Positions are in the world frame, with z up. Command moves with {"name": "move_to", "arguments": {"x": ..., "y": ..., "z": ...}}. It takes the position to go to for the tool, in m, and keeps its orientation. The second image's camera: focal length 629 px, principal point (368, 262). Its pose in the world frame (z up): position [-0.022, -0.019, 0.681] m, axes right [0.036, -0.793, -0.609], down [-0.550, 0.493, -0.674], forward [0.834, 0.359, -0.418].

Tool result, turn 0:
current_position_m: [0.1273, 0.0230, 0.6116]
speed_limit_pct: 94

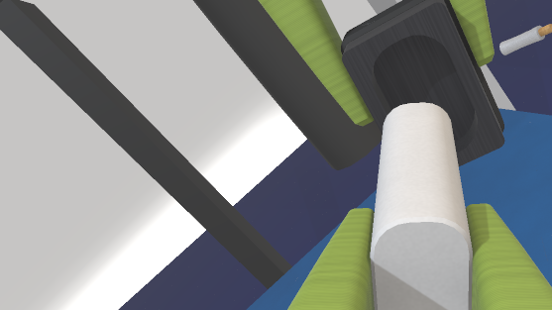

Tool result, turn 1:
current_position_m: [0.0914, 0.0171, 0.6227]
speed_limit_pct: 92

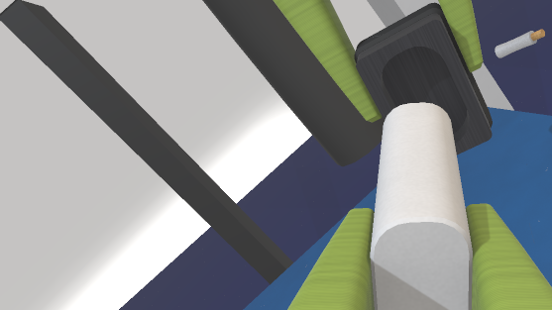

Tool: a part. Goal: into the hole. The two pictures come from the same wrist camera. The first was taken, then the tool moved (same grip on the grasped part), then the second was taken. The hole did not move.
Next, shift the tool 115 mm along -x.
{"name": "move_to", "arguments": {"x": -0.0236, "y": 0.0171, "z": 0.6227}}
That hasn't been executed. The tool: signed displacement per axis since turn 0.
[-0.0359, -0.0059, 0.0111]
